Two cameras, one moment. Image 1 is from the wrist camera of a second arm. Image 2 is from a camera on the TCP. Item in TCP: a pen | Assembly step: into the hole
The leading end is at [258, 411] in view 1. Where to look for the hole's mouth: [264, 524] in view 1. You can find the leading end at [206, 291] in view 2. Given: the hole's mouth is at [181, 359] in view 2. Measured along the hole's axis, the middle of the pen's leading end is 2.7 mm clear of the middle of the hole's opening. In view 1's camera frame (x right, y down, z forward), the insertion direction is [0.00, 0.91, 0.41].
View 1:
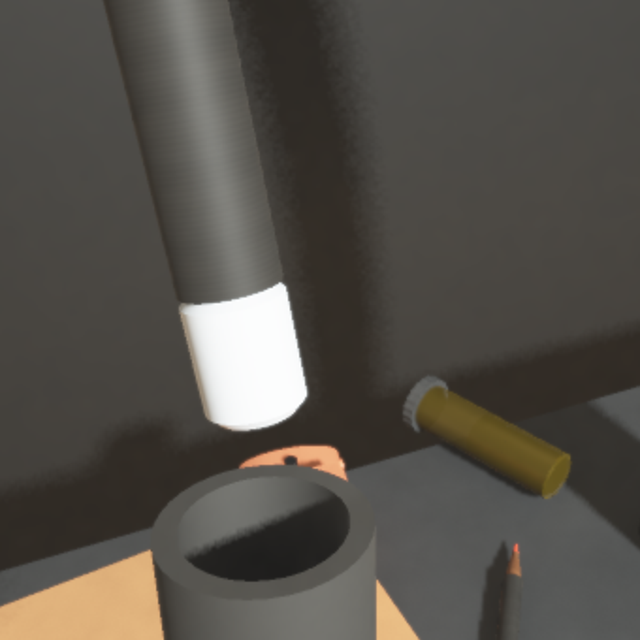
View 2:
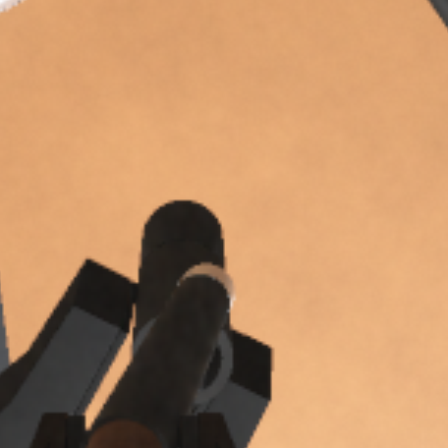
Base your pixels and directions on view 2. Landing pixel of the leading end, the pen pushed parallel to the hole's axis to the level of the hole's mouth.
[206, 286]

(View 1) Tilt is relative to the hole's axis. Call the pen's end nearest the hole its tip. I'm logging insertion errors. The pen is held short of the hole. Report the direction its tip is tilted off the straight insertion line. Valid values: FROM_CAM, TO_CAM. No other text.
TO_CAM

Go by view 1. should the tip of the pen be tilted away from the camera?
yes

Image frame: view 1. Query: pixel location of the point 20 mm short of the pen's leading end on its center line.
[210, 197]

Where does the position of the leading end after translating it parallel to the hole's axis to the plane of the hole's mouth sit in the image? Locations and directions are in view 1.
[260, 437]

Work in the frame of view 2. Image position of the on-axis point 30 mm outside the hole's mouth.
[181, 427]

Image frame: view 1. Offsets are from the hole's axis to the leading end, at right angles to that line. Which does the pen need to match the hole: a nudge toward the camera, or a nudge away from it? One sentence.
It needs a nudge toward the camera.

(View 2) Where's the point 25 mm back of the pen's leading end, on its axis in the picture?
[192, 319]

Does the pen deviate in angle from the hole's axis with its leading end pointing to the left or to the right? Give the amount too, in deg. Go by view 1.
8 degrees right

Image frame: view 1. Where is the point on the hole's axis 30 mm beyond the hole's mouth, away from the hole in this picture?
[235, 143]
